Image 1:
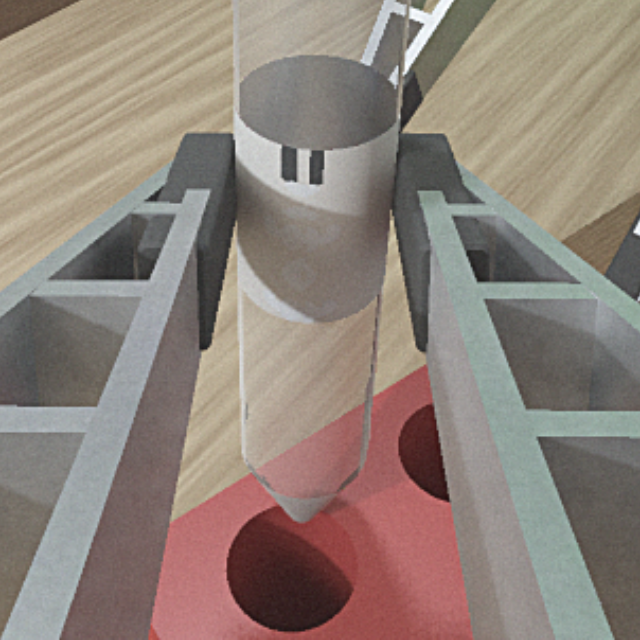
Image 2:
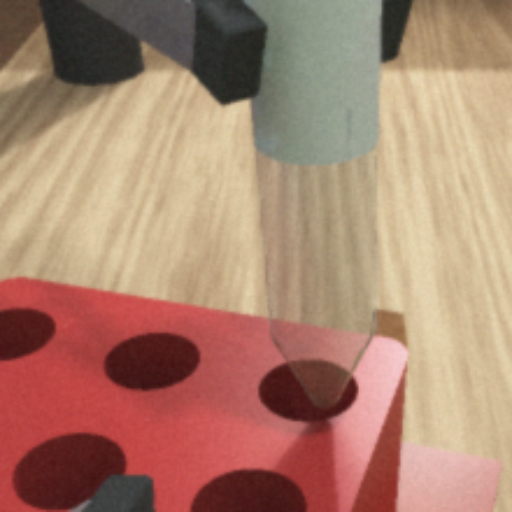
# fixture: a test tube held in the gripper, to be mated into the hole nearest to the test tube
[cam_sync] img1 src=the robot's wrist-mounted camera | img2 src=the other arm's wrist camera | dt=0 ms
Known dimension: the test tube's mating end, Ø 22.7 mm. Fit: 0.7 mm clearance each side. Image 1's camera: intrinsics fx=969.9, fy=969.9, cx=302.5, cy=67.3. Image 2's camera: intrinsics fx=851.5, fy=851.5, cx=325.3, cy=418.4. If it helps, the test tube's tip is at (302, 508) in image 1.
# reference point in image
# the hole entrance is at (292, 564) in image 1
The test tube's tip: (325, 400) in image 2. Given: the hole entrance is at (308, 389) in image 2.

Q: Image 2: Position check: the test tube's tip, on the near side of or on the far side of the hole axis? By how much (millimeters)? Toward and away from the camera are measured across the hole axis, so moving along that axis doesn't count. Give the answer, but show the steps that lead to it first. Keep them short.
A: Image 2: tip at (325, 400), hole at (308, 389)
Image 1: tip at (302, 508), hole at (292, 564)
Let g be the gap along the axis, d the offset away from image 2's camera, and s the offset to the right in image 2
s ≈ 3.9 mm
In image 2 it looks -2.7 mm out along the axis: 0.78 g + 0.63 d - 0.01 s = -2.7
In image 1 it looks 9.4 mm out along the axis: 0.5 g - 0.68 d + 0.54 s = 9.4
Solving: g = 3.3 mm, d = -8.3 mm
Answer: near side, 8.3 mm

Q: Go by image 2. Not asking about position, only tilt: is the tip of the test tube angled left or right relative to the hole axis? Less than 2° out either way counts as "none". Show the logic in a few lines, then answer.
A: Tip at (325, 400)
50 mm back along its center line: (318, 202)
If it were straight, that would be at (324, 199)
The difference has a component of 5.9 px left
At about 5.21 px/mm, that's 5.9 / 5.21 = 1.1 mm
Its rear end leans asin(1.1 / 50) = 1° that way, so its tip points right
Answer: none

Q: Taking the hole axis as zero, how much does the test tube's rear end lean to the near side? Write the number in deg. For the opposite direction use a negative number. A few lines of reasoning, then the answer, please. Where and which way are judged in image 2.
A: If it were straight, the test tube would be seen about 50° from end-on
It's seen about 49° from end-on
Its rear end leans 50 - 49 = 1° to the near side, so its tip points to the far side
Answer: 1
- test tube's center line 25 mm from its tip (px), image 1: (305, 423)
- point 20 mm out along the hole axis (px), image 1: (290, 499)
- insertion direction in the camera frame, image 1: [0.01, 0.84, 0.55]
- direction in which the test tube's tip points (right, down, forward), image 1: [-0.02, 0.84, 0.54]
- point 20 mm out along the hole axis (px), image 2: (306, 319)
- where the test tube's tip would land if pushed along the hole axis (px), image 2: (325, 411)
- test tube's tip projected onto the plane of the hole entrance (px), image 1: (302, 518)

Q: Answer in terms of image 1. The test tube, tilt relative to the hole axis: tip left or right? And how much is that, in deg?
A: left, 2°

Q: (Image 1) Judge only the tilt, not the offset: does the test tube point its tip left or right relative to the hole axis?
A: left
